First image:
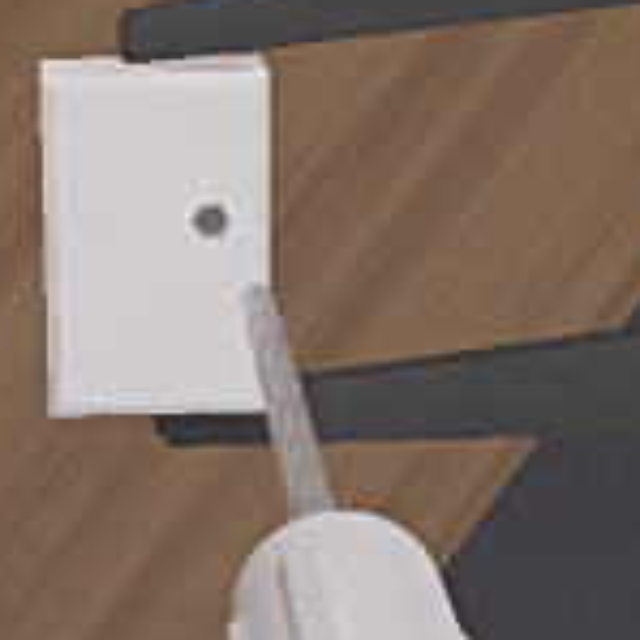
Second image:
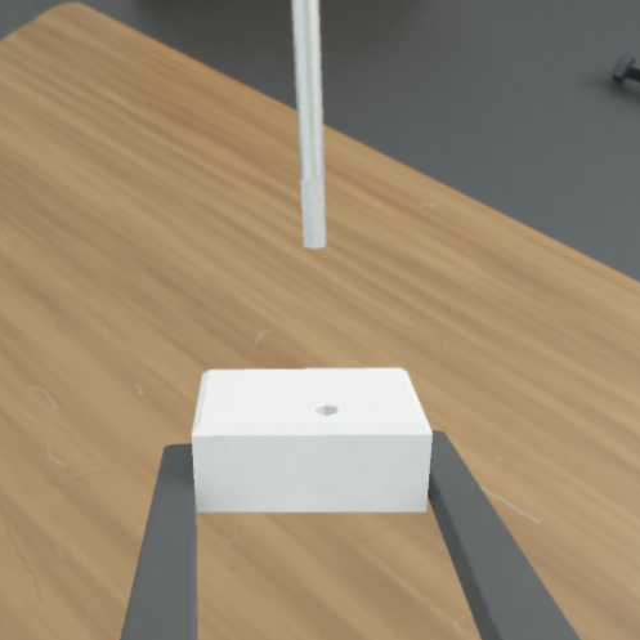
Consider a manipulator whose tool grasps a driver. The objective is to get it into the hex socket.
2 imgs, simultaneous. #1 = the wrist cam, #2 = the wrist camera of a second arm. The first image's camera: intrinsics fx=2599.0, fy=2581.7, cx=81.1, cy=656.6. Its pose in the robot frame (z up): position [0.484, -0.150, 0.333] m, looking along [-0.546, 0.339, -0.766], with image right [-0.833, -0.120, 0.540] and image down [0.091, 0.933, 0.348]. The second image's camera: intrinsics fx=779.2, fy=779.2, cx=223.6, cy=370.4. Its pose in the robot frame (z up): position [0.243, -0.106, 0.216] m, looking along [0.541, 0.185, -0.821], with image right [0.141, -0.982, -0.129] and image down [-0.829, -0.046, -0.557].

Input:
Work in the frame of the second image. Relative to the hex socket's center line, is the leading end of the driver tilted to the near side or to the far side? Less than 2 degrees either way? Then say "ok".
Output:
ok

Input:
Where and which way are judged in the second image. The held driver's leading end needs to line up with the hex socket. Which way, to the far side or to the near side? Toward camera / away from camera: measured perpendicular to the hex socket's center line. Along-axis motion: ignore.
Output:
far side

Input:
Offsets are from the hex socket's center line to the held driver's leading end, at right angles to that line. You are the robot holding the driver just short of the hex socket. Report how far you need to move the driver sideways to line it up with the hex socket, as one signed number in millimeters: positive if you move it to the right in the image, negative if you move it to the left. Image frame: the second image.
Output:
+2 mm

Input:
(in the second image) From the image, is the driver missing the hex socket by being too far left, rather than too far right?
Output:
Yes
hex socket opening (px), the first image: (210, 223)
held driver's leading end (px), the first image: (257, 298)
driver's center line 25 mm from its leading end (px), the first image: (275, 369)
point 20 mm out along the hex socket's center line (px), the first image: (219, 258)
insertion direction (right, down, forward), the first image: [0.00, -0.34, 0.94]
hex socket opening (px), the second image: (326, 409)
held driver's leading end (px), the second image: (315, 245)
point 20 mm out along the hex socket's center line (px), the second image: (328, 295)
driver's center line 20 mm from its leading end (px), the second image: (309, 105)
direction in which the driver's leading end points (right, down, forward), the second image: [0.09, 0.91, 0.39]
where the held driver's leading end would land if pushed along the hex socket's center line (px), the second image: (312, 418)
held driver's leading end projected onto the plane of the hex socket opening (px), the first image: (240, 244)
